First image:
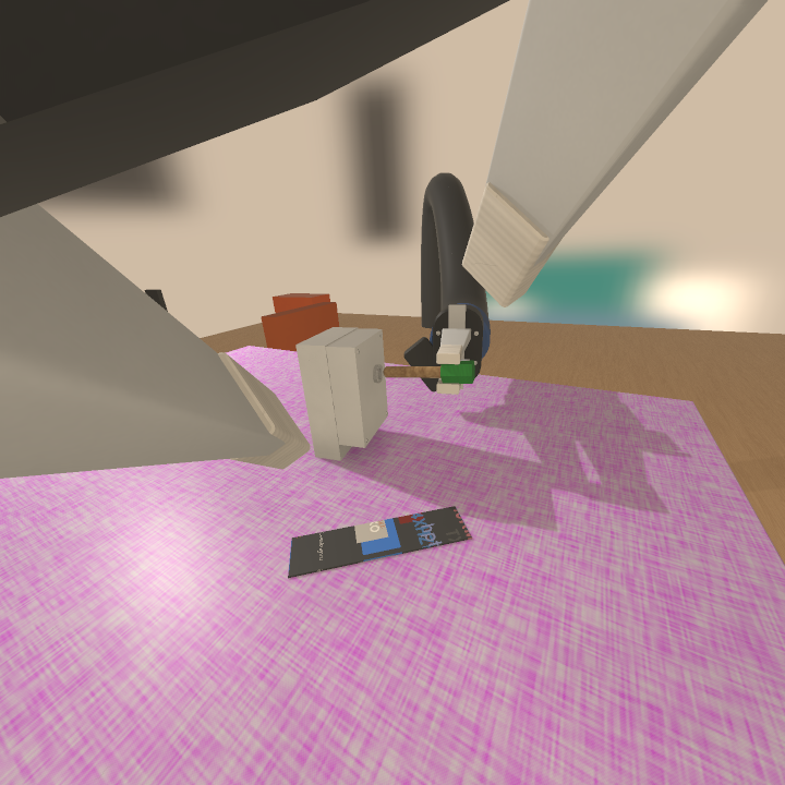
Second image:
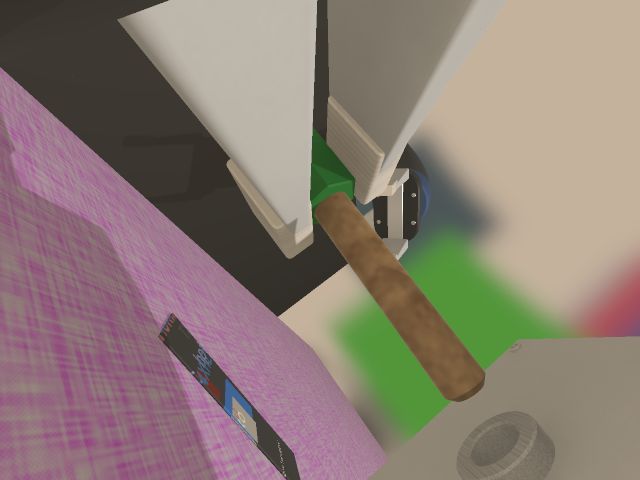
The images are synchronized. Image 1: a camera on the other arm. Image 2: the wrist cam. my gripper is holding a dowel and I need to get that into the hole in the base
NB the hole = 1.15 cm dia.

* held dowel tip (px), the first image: (384, 372)
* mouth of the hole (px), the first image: (380, 373)
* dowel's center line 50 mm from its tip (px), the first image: (433, 372)
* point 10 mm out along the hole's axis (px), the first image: (389, 374)
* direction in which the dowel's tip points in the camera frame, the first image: [-0.93, -0.02, 0.38]
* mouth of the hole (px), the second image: (492, 442)
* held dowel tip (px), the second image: (469, 391)
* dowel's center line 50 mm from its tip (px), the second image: (346, 227)
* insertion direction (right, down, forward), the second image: [0.60, 0.75, -0.27]
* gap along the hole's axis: 7.5 mm
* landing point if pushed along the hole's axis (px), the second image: (493, 421)
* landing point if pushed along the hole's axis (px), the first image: (377, 371)

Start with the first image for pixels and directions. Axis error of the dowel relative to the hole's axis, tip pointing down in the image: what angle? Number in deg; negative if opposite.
3

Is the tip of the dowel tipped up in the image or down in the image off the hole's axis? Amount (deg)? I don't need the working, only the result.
down, 3°

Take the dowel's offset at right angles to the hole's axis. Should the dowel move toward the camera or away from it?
away

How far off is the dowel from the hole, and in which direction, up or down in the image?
2.1 mm up

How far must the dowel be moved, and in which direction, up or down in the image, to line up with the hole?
2.1 mm down

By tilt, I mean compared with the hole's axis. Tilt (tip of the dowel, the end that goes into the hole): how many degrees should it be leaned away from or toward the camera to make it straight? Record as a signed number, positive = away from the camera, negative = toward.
-4°

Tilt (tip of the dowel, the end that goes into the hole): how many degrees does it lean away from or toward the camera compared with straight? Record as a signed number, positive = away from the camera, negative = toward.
4°
